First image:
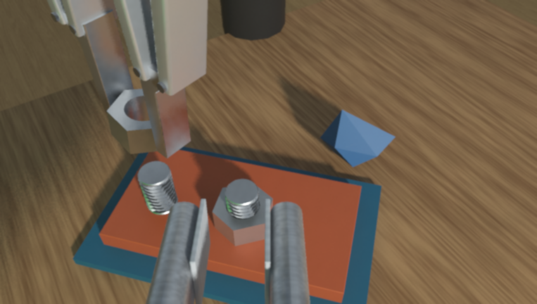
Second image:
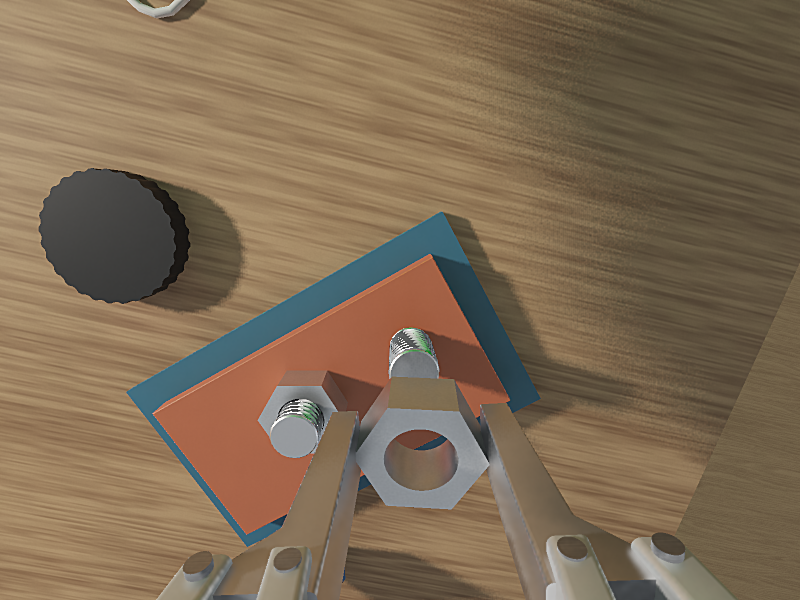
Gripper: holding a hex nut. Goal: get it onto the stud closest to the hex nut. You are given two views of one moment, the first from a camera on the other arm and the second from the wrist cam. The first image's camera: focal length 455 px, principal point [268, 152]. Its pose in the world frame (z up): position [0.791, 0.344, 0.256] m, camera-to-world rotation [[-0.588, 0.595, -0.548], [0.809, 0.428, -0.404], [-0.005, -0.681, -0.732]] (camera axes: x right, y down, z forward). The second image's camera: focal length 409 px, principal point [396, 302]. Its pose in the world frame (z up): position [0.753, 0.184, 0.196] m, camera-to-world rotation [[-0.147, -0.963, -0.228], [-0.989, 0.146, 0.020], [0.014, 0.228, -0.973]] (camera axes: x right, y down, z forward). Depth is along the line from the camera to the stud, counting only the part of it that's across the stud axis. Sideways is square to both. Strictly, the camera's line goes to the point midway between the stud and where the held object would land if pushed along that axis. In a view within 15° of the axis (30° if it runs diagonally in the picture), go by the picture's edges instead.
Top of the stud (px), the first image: [153, 172]
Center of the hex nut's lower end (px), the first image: [146, 131]
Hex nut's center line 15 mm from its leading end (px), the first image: [144, 110]
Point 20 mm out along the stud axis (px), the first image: [147, 149]
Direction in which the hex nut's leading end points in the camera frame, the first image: [-0.11, 0.69, 0.71]
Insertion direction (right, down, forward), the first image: [0.01, 0.68, 0.73]
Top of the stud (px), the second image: [414, 373]
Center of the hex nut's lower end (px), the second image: [420, 423]
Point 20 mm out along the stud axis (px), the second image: [417, 397]
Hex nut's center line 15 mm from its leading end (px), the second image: [420, 455]
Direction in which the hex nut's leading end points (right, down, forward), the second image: [0.05, -0.32, 0.95]
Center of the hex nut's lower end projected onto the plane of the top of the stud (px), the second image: [414, 380]
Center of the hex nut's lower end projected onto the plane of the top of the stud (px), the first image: [157, 169]
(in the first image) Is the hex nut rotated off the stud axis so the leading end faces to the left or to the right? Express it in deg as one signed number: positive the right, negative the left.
-7
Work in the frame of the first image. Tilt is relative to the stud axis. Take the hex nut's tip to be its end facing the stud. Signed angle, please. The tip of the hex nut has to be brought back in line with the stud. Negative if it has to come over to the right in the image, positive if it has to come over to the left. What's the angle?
-7°
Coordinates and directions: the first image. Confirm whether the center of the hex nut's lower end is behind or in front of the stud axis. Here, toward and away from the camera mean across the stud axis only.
Behind
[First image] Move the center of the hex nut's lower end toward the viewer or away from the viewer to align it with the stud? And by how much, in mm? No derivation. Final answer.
Toward, 1.3 mm
